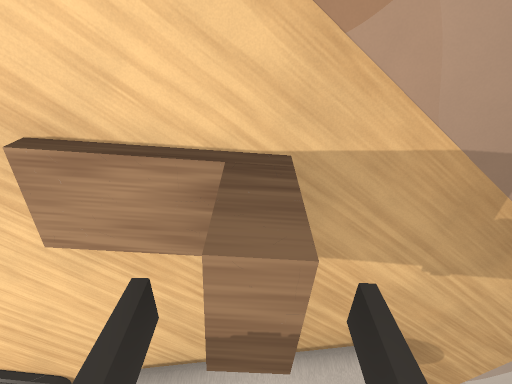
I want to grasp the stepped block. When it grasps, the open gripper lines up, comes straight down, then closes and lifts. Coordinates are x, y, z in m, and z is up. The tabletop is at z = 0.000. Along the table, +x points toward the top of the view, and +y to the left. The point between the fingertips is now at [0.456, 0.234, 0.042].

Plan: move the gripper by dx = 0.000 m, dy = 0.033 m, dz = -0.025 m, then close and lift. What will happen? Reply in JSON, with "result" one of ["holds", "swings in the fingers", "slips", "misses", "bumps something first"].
{"result": "bumps something first"}

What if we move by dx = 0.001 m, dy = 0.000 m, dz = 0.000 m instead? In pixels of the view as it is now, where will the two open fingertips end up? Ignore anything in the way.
[153, 296] and [352, 301]

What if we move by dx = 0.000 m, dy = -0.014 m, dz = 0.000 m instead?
[190, 299] and [388, 303]

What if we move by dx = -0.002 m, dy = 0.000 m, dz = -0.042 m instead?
[182, 232] and [327, 235]

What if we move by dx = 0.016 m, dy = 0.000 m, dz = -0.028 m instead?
[168, 221] and [339, 225]
